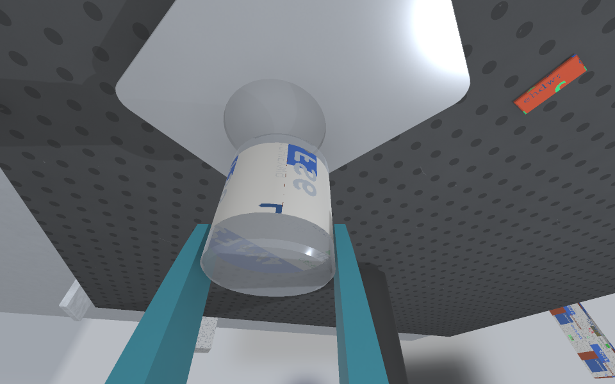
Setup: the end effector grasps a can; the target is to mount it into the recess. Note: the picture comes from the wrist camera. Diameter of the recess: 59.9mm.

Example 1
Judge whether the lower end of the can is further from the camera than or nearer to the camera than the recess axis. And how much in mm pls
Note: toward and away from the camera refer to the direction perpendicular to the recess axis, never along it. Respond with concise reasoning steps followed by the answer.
Leading end at (281, 170), recess at (275, 130)
Gap along the axis ≈ 19.3 mm
Pushed straight in, it lands at (283, 150)
Its miss has a component of 18.9 px further from the camera
Scale that way ≈ 1.34 px/mm
Offset = 18.9 / 1.34 = 14.1 mm
Final answer: further, 14.1 mm
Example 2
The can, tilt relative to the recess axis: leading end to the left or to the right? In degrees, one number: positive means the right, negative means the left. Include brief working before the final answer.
Leading end at (281, 170)
50 mm back along its center line: (272, 247)
If it were straight, that would be at (275, 246)
The difference has a component of 2.7 px to the left
At about 2.26 px/mm, that's 2.7 / 2.26 = 1.2 mm
Its rear end leans asin(1.2 / 50) = 1° that way, so its leading end points to the right
Final answer: 1
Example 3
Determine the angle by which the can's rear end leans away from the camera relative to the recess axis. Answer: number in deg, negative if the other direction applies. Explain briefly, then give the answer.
Leading end at (281, 170)
50 mm back along its center line: (272, 247)
If it were straight, that would be at (275, 246)
The difference has a component of 1.4 px further from the camera
At about 1.12 px/mm, that's 1.4 / 1.12 = 1.2 mm
Its rear end leans asin(1.2 / 50) = 1° that way, so its leading end points nearer to the camera
Final answer: 1
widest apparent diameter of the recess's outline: 104 px
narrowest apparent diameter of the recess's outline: 87 px
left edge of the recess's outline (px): (223, 123)
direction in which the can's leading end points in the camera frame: [0.00, -0.75, 0.66]
